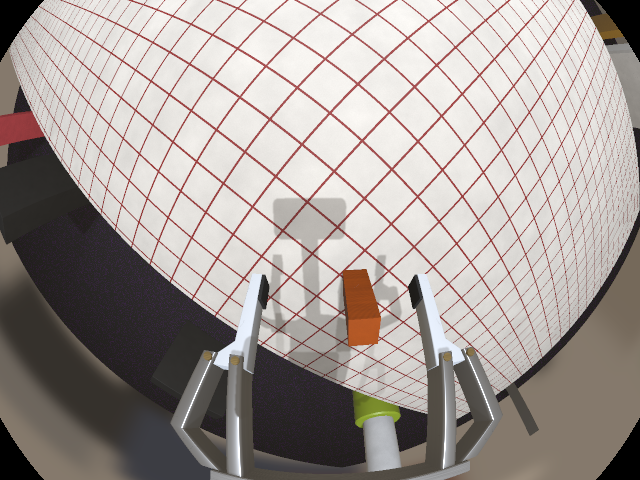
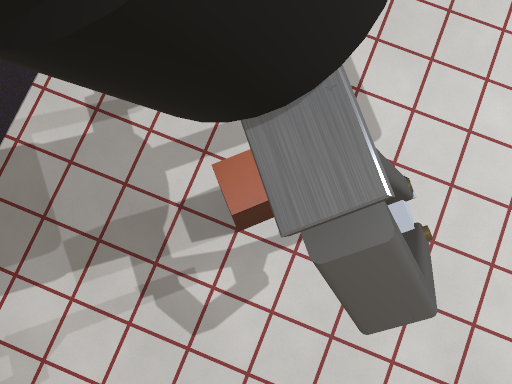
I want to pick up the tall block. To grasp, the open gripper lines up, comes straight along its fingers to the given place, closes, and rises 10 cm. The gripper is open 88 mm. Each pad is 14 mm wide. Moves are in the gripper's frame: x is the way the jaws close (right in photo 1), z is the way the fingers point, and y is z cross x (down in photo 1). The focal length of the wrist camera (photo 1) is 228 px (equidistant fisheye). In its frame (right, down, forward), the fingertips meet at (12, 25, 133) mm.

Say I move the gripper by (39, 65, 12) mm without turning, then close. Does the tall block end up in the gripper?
Yes.

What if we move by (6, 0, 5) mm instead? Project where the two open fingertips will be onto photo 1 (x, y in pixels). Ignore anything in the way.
(278, 273) and (417, 273)

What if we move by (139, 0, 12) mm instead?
(469, 263) and (537, 259)

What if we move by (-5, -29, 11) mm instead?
(252, 235) and (412, 236)

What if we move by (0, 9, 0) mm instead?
(270, 288) and (406, 288)

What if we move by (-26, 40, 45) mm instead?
(256, 259) and (357, 261)

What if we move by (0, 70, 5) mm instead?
(284, 317) and (384, 317)

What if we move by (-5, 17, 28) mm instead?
(271, 260) and (389, 261)
